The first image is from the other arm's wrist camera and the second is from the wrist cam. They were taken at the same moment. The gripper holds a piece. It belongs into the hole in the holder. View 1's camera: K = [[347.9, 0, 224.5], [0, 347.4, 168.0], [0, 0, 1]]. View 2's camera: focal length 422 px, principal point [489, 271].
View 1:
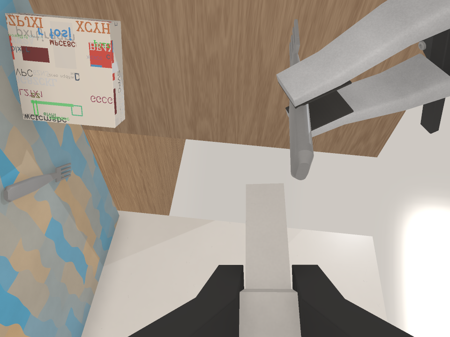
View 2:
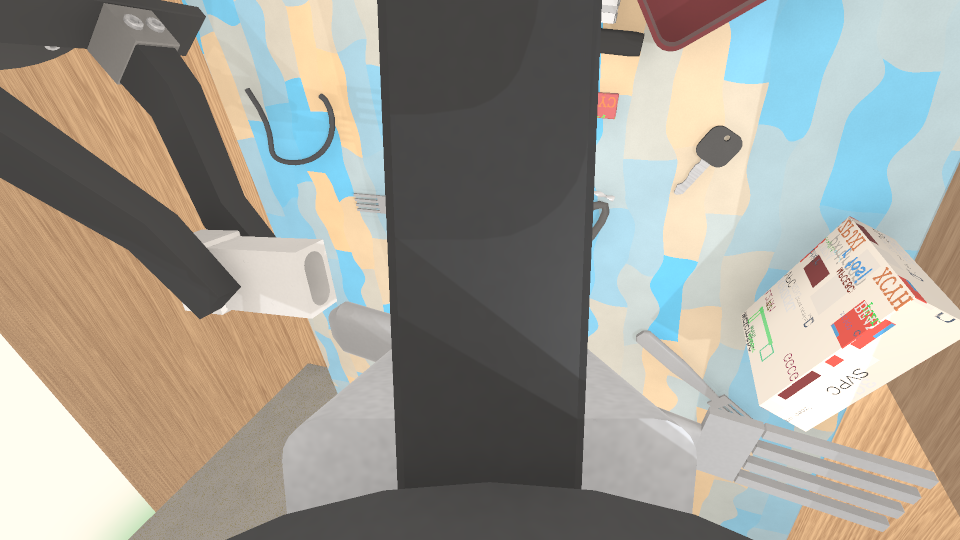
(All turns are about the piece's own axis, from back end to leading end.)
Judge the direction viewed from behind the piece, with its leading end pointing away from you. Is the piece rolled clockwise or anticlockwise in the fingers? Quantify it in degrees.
Anticlockwise, 22 degrees
